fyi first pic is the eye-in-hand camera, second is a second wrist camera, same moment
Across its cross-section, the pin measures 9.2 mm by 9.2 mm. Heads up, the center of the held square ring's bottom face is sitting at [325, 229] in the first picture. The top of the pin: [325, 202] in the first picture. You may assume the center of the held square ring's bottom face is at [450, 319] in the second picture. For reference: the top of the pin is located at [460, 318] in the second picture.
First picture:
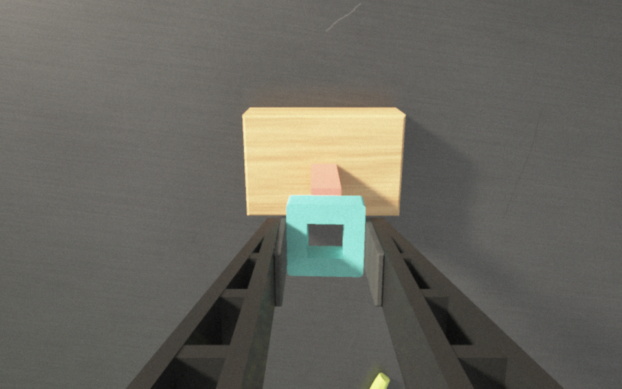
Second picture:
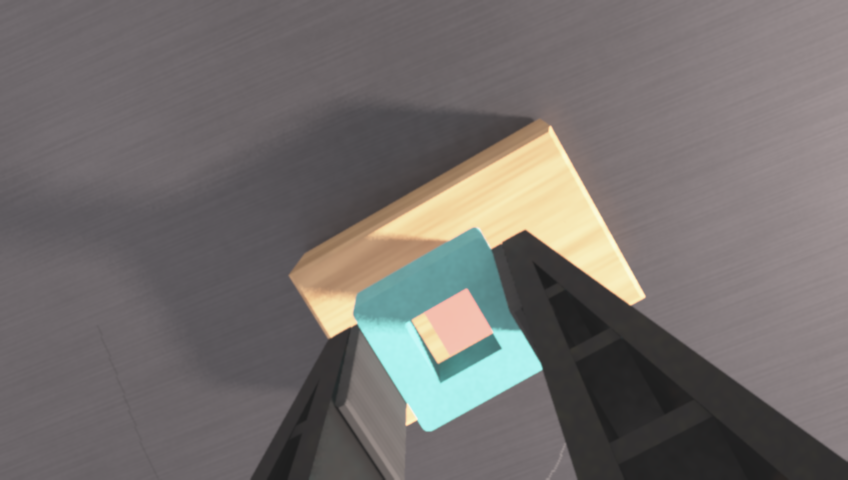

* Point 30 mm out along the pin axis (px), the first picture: [329, 243]
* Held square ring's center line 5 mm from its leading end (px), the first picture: [325, 236]
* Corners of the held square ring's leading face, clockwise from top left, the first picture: [288, 194], [363, 195], [361, 263], [289, 262]
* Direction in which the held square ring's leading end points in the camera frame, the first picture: [0.04, -0.29, 0.96]
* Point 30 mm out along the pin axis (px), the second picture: [462, 386]
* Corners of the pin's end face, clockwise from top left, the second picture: [421, 308], [471, 280], [499, 328], [449, 355]
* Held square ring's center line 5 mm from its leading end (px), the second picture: [452, 329]
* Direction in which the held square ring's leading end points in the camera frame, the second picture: [-0.02, -0.19, 0.98]
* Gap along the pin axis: 12.3 mm
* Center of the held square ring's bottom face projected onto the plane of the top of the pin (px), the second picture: [450, 296]
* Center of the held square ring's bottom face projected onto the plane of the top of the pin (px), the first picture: [324, 214]
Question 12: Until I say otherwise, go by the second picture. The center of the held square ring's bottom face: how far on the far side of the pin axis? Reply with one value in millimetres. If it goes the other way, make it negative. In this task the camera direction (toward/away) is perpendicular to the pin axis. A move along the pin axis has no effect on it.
-3.6
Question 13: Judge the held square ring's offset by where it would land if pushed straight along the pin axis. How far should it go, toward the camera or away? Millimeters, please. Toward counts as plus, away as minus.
-3.6 mm
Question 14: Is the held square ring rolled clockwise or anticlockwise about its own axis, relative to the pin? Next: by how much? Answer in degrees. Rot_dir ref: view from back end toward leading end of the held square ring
0°
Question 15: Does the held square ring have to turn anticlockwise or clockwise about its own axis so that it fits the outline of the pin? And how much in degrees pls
0°
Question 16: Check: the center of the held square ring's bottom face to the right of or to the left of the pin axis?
Left
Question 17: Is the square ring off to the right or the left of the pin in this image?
The left
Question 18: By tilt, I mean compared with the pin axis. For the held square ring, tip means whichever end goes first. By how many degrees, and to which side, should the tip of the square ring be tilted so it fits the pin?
3° to the right
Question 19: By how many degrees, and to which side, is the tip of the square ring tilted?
3° to the left
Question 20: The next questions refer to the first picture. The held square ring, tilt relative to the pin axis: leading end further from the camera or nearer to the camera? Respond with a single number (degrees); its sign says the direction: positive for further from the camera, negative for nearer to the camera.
+2
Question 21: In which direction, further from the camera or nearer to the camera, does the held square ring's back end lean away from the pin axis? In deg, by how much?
2° nearer
